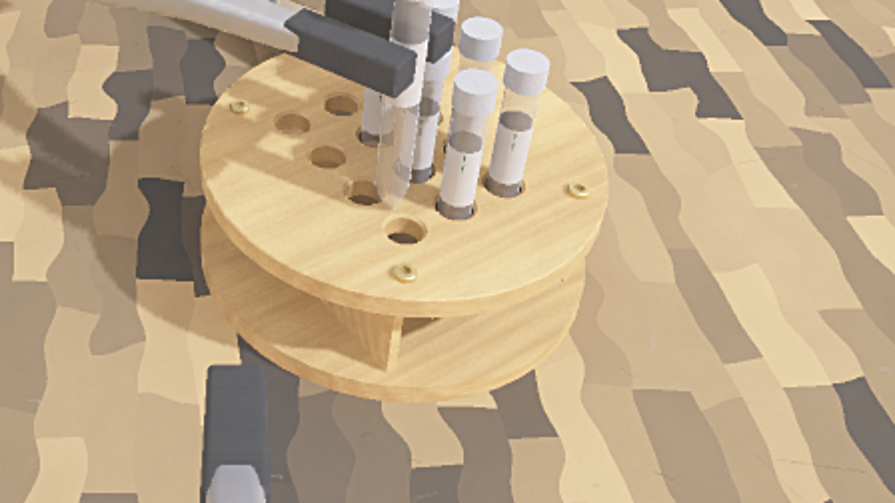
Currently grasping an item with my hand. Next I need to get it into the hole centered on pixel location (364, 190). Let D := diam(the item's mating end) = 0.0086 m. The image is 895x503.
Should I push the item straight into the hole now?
No. Shift the item 7 mm left and 6 mm away from the camera. Then slide it straight in.
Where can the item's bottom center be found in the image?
(389, 208)
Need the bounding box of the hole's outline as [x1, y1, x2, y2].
[345, 178, 383, 202]
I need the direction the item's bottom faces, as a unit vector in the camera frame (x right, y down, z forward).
[-0.02, 0.83, 0.56]
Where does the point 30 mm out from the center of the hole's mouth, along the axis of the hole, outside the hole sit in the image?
(374, 99)
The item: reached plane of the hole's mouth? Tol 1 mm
yes
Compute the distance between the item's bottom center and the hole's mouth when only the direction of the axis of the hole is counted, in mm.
0
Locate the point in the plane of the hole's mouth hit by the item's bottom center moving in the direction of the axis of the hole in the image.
(389, 208)
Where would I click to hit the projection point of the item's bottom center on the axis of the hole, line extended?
(364, 189)
